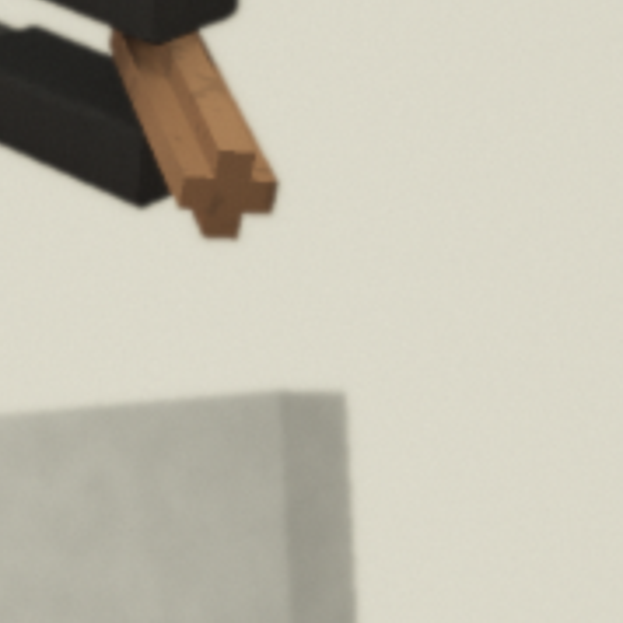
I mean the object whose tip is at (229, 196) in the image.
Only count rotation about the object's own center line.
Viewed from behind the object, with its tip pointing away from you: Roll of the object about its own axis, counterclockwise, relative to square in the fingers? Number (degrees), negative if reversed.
5
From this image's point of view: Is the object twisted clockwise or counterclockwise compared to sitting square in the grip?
clockwise
